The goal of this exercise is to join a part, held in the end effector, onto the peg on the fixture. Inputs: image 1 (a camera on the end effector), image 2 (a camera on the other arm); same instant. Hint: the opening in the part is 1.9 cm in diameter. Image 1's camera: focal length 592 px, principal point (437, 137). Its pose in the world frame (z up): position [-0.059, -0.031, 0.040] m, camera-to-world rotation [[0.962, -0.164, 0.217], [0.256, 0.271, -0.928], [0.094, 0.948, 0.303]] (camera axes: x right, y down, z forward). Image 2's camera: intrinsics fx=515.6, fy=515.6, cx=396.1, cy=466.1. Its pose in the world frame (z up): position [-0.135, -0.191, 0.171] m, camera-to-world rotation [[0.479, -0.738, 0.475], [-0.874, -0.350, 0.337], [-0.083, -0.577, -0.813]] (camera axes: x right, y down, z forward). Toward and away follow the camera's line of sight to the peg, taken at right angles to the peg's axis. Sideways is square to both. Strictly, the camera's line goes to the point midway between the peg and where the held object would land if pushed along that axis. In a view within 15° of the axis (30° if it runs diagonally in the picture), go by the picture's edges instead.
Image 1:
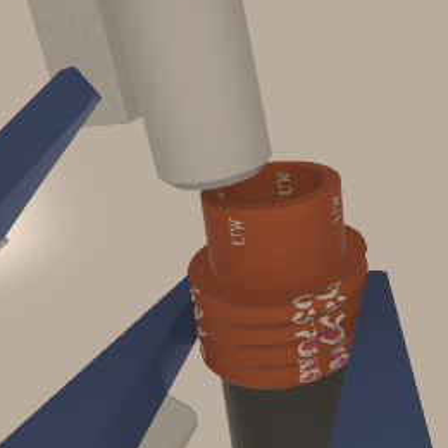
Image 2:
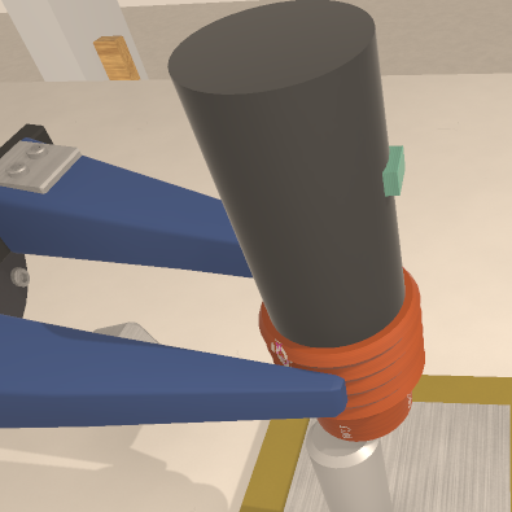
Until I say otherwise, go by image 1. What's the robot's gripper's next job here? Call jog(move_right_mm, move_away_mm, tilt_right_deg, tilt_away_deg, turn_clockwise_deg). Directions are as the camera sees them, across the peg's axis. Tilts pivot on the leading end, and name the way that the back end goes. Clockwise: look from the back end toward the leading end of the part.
jog(-8.5, -1.3, 4, -1, 0)
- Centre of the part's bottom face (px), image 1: (272, 182)
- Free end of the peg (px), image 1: (218, 173)
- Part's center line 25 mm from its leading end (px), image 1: (285, 303)
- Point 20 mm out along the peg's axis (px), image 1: (241, 275)
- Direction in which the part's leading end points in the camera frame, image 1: [-0.02, -0.95, -0.30]
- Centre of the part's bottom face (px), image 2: (363, 401)
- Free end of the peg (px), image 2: (341, 432)
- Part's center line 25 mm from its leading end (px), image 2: (343, 325)
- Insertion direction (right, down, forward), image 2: [0.08, 0.58, 0.81]
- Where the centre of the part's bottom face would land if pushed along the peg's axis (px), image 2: (365, 412)
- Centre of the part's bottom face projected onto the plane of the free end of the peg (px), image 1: (268, 161)

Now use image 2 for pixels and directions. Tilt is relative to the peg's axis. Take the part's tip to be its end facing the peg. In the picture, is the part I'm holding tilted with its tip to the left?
No

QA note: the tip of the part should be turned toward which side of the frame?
Left
